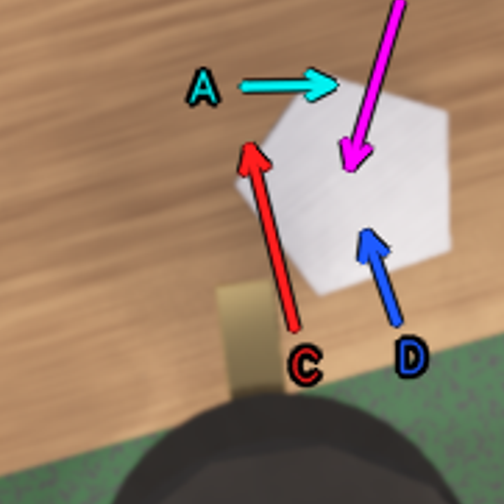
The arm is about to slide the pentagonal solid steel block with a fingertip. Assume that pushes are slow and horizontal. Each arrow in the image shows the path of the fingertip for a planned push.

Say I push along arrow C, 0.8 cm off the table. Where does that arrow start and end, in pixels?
From (294, 328) to (249, 147)

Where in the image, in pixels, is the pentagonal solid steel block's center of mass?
(348, 181)

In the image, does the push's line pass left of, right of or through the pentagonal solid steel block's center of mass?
Left of it

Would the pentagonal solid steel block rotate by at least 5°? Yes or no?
Yes
